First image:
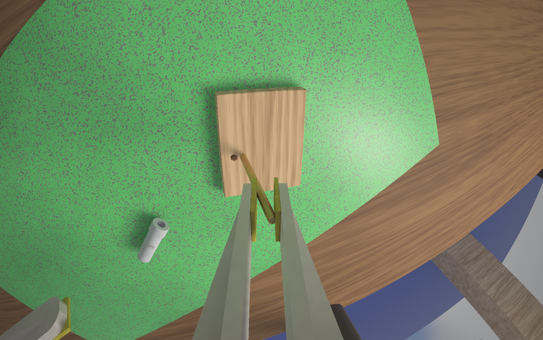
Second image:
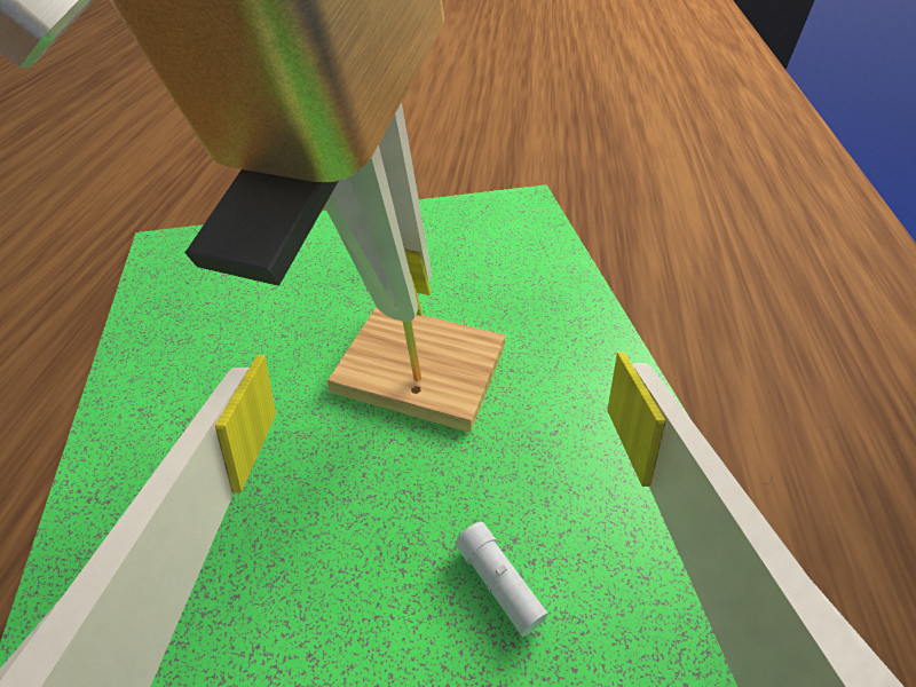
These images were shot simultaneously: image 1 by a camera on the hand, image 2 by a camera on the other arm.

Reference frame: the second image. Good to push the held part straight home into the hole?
No. Swing the held part's tail end 4° to the right, pivoting on its tip. Twist it 10° anticlockwise, as seen from its tail end. Move the held part 1.4 mm to the left and 5.5 mm toward the viewer. Then guide it straight in.
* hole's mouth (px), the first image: (233, 157)
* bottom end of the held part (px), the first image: (242, 155)
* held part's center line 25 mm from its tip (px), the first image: (250, 172)
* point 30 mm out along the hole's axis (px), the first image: (243, 181)
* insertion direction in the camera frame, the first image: [-0.29, -0.48, 0.83]
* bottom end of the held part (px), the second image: (417, 378)
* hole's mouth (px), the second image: (415, 389)
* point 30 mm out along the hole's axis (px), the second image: (411, 344)
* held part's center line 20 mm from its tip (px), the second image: (412, 349)
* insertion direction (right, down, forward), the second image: [0.00, 0.69, 0.73]
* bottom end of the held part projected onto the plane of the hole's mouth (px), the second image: (418, 380)
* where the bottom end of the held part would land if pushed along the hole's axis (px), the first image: (242, 155)
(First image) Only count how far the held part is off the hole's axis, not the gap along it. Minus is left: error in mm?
5.6 mm
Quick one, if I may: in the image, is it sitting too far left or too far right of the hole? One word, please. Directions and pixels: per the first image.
right
